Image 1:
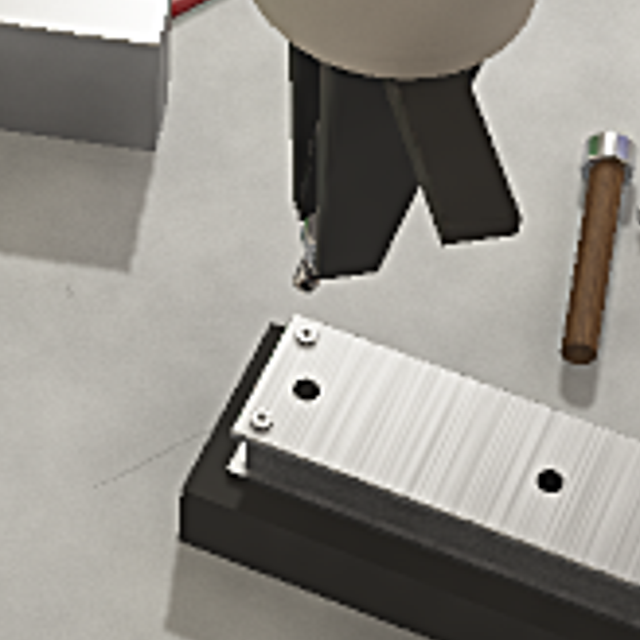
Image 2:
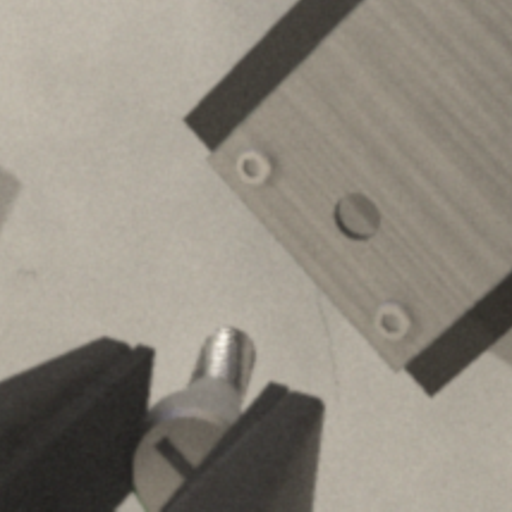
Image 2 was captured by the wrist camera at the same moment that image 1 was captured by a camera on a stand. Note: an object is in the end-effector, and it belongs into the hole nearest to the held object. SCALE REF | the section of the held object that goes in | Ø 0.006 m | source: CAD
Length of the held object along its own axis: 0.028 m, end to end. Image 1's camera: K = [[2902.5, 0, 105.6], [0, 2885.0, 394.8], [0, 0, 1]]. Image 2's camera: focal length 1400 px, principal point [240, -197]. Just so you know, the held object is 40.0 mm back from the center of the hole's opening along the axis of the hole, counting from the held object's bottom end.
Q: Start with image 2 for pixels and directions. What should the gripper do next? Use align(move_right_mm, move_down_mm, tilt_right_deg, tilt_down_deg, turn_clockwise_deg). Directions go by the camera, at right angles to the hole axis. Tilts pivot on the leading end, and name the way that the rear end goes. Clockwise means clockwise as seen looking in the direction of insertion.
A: align(2.4, -2.1, -15, 3, 0)
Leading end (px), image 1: [305, 281]
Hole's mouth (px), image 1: [306, 389]
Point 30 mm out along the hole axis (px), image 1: [314, 314]
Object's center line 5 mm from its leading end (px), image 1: [309, 272]
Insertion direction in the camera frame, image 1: [-0.01, 0.58, 0.82]
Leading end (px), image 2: [229, 351]
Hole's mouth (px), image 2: [356, 217]
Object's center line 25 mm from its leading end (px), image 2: [194, 458]
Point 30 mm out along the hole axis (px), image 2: [281, 301]
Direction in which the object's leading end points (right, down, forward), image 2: [0.12, 0.00, 0.99]
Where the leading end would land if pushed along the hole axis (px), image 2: [340, 230]
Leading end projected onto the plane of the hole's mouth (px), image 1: [294, 384]
